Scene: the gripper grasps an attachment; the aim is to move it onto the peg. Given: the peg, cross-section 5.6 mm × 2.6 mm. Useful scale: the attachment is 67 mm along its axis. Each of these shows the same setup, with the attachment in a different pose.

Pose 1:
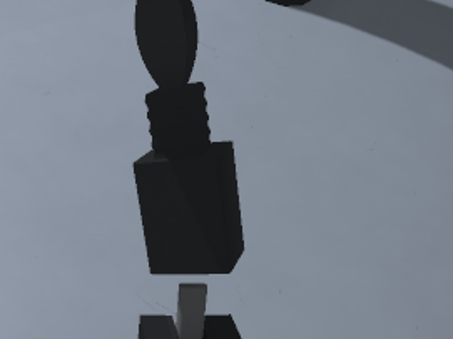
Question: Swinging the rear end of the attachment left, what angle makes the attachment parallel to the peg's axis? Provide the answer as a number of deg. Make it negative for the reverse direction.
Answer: -12
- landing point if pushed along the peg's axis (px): (195, 291)
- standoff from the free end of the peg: 6.2 mm

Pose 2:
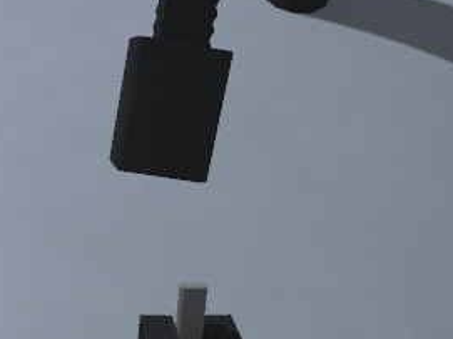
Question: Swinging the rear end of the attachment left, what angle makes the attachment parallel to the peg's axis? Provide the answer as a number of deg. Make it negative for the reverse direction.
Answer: 7
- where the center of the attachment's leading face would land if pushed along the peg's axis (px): (147, 299)
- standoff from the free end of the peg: 24.5 mm

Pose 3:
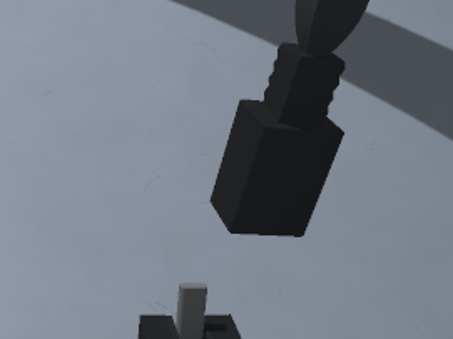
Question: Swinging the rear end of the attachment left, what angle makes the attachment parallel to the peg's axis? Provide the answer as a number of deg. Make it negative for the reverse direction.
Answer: 10
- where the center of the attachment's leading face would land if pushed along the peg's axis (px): (247, 280)
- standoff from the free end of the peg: 13.2 mm
